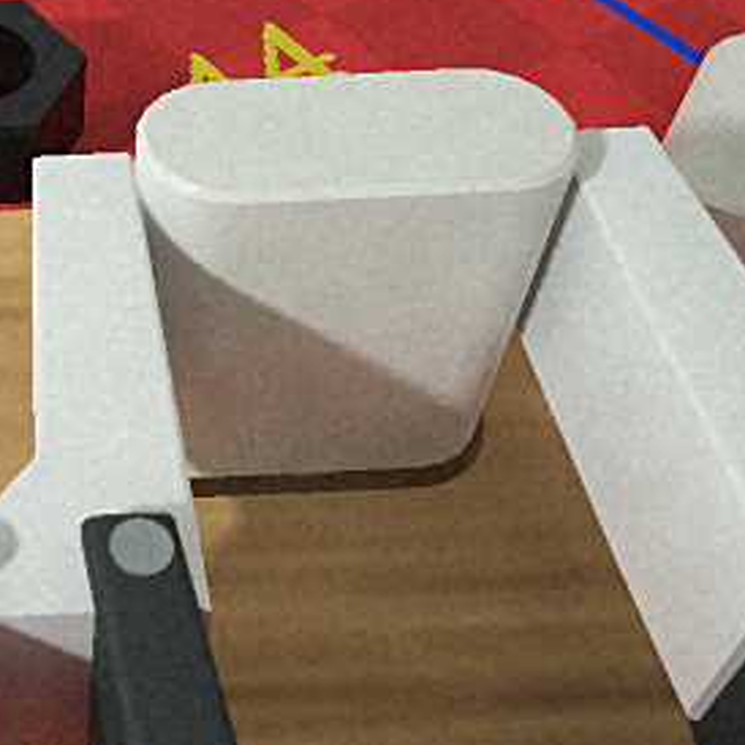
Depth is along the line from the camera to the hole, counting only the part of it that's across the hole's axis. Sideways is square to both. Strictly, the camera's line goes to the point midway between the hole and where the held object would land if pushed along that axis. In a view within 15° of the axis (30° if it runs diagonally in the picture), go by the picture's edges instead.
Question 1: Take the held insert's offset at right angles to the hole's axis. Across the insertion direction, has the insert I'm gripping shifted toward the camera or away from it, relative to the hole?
It has shifted toward the camera.
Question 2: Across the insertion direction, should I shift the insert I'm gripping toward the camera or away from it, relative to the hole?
I should shift it away from the camera.
